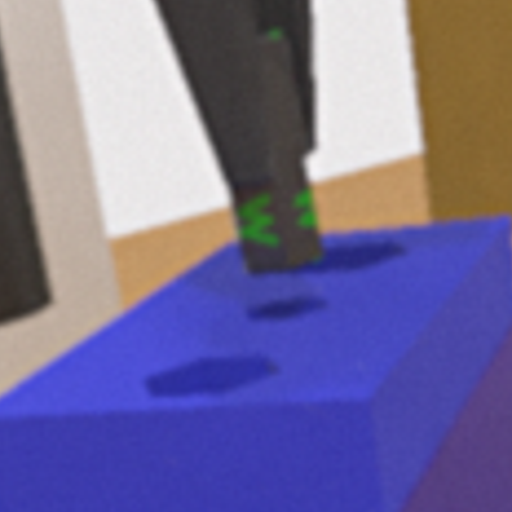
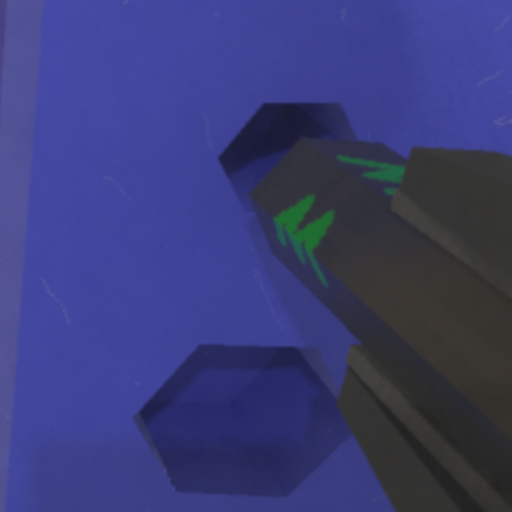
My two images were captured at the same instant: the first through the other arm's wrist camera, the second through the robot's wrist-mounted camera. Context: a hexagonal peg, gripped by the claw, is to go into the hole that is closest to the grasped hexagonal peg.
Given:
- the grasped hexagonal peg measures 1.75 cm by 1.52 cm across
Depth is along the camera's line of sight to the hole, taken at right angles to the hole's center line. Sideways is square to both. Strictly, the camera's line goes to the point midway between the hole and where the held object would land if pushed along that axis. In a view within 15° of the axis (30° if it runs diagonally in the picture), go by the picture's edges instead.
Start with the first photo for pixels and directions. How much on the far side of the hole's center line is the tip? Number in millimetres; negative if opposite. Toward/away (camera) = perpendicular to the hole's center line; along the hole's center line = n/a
+0.3
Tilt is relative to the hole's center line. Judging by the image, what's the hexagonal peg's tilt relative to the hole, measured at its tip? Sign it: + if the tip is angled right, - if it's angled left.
2°
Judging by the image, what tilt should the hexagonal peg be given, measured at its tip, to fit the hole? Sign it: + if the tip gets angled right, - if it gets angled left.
-2°
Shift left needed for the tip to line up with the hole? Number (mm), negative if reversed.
+0.9
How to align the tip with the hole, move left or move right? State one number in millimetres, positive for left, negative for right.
+0.9
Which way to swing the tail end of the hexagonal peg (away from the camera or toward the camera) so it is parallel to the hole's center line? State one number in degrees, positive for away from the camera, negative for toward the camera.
+1
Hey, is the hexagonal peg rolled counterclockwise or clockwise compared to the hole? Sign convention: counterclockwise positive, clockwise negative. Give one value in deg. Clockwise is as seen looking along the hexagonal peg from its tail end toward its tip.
-4
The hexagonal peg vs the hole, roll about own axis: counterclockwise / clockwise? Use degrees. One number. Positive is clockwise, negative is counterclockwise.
+4
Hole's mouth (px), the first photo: [285, 308]
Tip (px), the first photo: [283, 264]
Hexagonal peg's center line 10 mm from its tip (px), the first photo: [273, 212]
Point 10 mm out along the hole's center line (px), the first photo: [277, 257]
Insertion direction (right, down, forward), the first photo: [0.15, 0.93, 0.32]
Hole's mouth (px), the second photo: [291, 158]
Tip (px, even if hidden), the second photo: [321, 196]
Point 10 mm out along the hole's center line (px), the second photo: [335, 197]
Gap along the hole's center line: 8.6 mm
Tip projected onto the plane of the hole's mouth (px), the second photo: [284, 162]
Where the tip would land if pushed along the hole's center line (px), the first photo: [290, 307]
